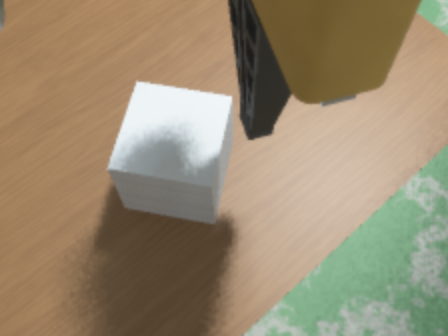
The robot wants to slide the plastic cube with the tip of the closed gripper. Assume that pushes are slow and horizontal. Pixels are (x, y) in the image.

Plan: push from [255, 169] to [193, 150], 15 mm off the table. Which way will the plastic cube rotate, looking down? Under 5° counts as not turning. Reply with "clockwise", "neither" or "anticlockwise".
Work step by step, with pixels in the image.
In the image, it goes mostly left.
The center of mass is at [176, 154]. Projected to the push's height, it's at [178, 162].
The push's line passes above the center of mass.
Pushing left, above the center of mass, turns it counterclockwise.
Answer: anticlockwise
